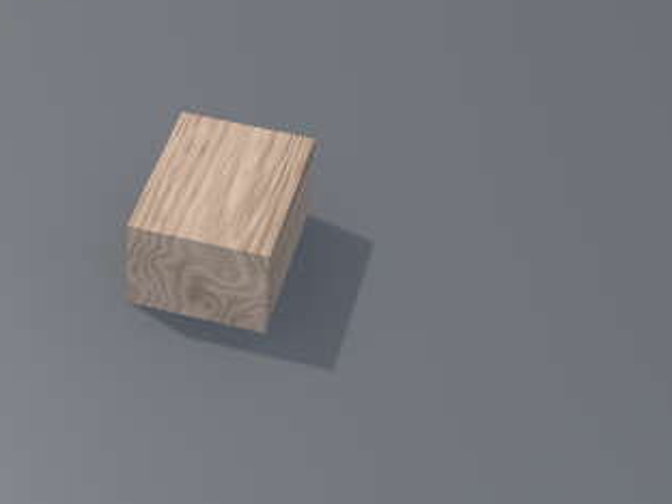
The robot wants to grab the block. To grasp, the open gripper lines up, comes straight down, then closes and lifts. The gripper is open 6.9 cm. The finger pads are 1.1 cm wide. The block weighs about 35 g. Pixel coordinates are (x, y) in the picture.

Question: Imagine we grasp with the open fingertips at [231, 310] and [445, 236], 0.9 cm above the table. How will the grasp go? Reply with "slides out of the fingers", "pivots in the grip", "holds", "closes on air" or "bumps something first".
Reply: bumps something first
